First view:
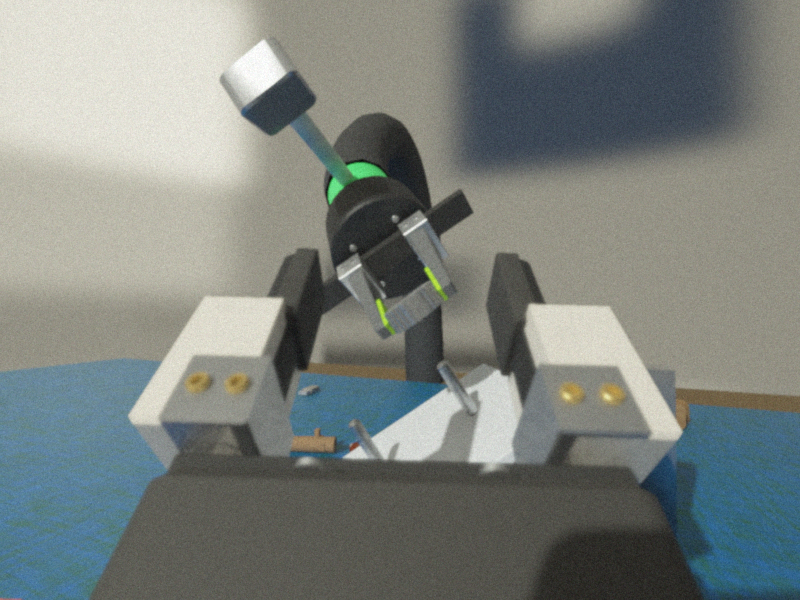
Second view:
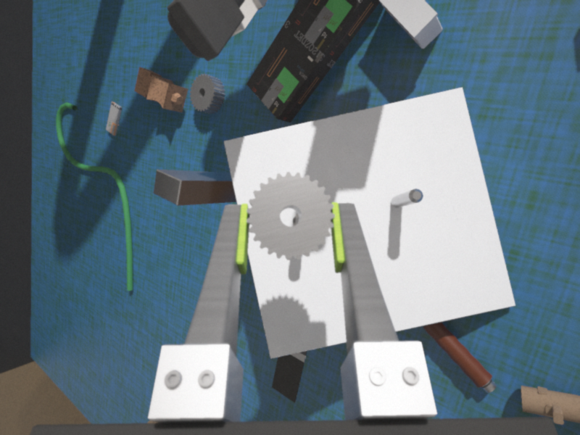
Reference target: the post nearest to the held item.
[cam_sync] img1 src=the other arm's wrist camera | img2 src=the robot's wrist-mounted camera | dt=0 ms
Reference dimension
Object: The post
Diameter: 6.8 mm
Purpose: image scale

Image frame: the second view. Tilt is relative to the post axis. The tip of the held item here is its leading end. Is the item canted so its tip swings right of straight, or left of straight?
Left

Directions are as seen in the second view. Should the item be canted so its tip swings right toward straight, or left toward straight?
Right

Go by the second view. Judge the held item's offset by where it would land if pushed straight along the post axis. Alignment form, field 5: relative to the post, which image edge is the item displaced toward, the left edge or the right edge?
Left edge
